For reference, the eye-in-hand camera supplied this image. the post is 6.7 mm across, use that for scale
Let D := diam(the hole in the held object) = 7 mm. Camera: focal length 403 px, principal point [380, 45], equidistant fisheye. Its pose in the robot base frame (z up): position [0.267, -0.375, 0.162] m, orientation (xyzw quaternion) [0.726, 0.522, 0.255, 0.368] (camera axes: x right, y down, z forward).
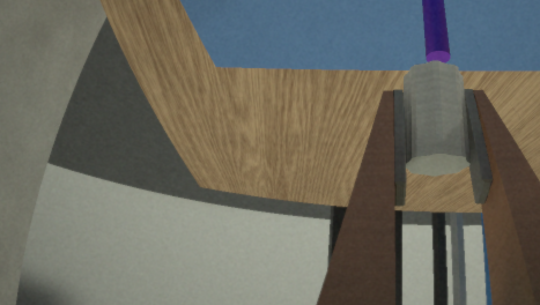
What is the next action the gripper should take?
Shift the held object 2 mm to the right and 4 mm away from the viewer. Then guide it straight on.

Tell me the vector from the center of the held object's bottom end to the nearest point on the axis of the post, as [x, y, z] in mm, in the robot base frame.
[4.6, 0.9, 0.0]

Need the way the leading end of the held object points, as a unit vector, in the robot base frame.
[0.01, 0.01, -1.00]

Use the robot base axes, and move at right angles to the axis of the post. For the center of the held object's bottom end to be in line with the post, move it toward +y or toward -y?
+y

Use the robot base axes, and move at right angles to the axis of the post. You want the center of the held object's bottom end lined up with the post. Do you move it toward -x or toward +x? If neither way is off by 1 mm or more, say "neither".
+x
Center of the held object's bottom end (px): [433, 76]
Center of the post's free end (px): [438, 57]
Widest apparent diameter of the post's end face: 24 px
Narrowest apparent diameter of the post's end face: 14 px
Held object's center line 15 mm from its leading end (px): [435, 130]
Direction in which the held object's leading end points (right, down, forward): [0.03, -0.80, 0.60]
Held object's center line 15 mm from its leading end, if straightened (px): [436, 130]
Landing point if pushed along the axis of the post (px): [431, 48]
